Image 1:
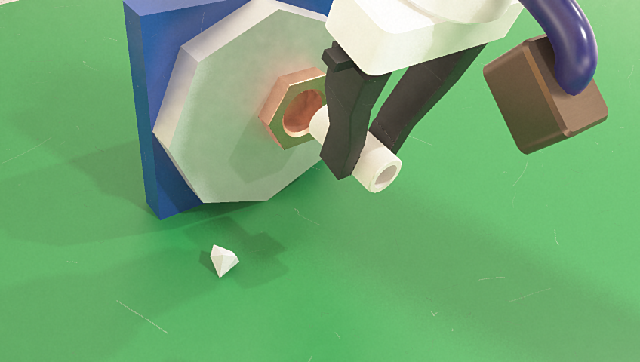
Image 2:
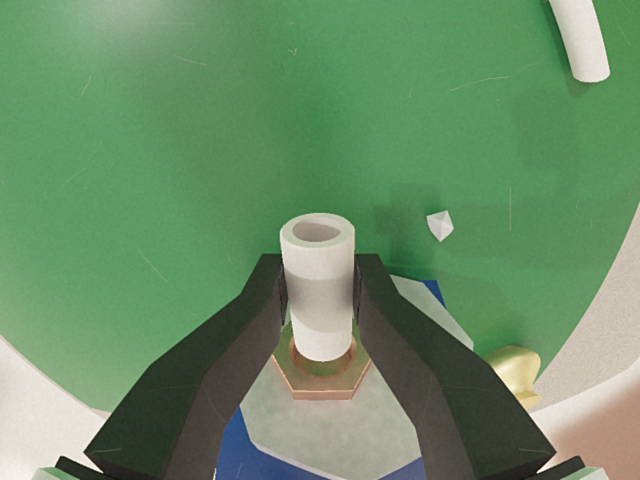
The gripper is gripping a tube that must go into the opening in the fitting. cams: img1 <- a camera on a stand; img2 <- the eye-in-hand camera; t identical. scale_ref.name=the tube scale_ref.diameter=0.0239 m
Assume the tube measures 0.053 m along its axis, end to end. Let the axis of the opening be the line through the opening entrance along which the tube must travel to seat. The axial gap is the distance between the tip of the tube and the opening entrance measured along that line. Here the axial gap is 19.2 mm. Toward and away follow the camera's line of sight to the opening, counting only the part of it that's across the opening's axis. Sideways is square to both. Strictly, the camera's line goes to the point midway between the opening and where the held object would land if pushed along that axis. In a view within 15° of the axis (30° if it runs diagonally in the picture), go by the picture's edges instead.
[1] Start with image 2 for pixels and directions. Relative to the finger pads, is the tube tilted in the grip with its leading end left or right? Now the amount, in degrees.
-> right, 2°
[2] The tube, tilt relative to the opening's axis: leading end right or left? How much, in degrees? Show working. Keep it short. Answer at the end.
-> Leading end at (323, 338)
50 mm back along its center line: (317, 237)
If it were straight, that would be at (322, 249)
The difference has a component of 5.1 px left
At about 3.17 px/mm, that's 5.1 / 3.17 = 1.6 mm
Its rear end leans asin(1.6 / 50) = 2° that way, so its leading end points right
=> right, 2°
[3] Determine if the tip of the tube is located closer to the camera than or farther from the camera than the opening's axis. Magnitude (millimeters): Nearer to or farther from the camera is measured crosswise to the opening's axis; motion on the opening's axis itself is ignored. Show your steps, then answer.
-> Image 2: leading end at (323, 338), opening at (322, 348)
Image 1: leading end at (324, 119), opening at (304, 113)
Let g be the gap along the axis, d the offset away from image 2's camera, and s the offset to the right in image 2
s ≈ 0.2 mm
In image 2 it looks 4.0 mm out along the axis: 0.51 g + 0.86 d = 4.0
In image 1 it looks 11.4 mm out along the axis: 0.76 g + 0.46 d - 0.46 s = 11.4
Solving: g = 19.2 mm, d = -6.7 mm
=> closer, 6.7 mm
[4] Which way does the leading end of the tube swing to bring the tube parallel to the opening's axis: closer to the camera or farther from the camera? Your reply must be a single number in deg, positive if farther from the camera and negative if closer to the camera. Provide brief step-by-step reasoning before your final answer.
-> Leading end at (323, 338)
50 mm back along its center line: (317, 237)
If it were straight, that would be at (322, 249)
The difference has a component of 12.6 px farther from the camera
At about 2.02 px/mm, that's 12.6 / 2.02 = 6.2 mm
Its rear end leans asin(6.2 / 50) = 7° that way, so its leading end points closer to the camera
=> 7
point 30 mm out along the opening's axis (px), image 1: (335, 138)
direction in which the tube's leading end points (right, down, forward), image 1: [-0.61, -0.63, 0.47]
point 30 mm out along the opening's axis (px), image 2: (322, 310)
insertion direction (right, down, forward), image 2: [0.01, 0.79, 0.62]
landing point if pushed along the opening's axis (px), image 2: (323, 360)
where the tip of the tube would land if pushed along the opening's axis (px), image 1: (305, 103)
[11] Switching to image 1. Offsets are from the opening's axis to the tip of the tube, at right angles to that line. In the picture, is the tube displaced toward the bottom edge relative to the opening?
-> No
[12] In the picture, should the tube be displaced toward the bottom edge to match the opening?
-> Yes
